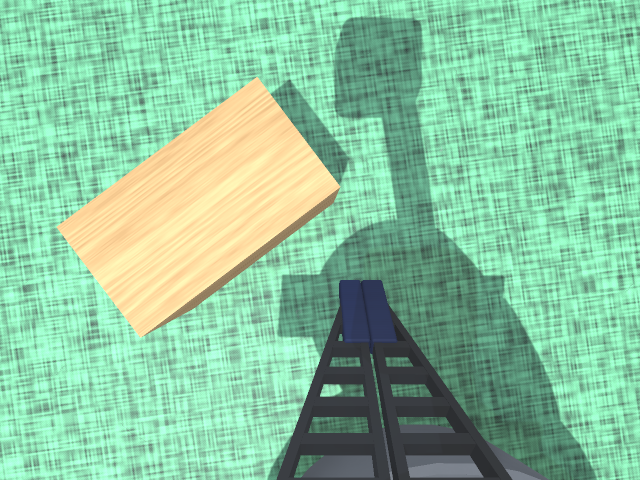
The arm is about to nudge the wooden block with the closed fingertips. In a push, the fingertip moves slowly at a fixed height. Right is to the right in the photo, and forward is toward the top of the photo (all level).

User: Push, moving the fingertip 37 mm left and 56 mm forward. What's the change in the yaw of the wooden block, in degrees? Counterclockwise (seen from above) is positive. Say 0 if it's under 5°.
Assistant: 45
